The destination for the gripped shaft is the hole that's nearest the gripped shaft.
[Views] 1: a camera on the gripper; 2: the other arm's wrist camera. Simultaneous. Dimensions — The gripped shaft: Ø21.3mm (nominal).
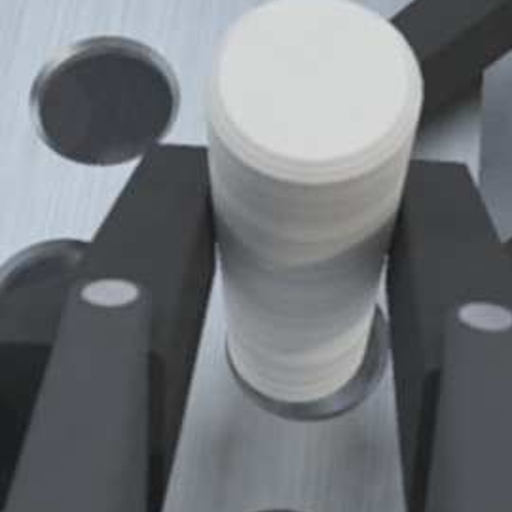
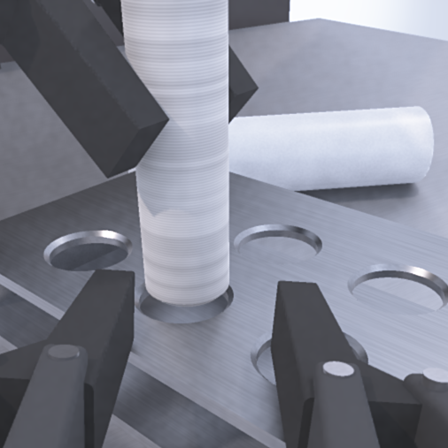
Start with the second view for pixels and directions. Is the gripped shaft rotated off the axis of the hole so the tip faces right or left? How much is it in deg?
0 degrees
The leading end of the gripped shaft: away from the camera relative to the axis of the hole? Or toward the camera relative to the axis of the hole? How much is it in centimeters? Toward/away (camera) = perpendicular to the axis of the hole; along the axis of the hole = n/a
Away, 0.14 cm
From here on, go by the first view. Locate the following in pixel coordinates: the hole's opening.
[307, 341]
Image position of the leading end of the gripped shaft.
[296, 338]
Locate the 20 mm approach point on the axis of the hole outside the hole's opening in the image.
[312, 294]
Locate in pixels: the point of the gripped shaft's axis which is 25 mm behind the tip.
[300, 277]
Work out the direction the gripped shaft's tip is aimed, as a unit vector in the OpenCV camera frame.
[-0.03, 0.42, 0.91]
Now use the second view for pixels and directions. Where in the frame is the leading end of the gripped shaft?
[187, 288]
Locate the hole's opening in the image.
[183, 295]
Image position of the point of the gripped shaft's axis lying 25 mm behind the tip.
[183, 196]
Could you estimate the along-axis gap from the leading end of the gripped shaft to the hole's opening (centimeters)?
0.13 cm
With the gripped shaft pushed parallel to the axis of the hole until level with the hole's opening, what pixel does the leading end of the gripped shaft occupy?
[187, 292]
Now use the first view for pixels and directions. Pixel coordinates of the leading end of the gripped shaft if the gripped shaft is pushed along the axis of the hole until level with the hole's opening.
[296, 341]
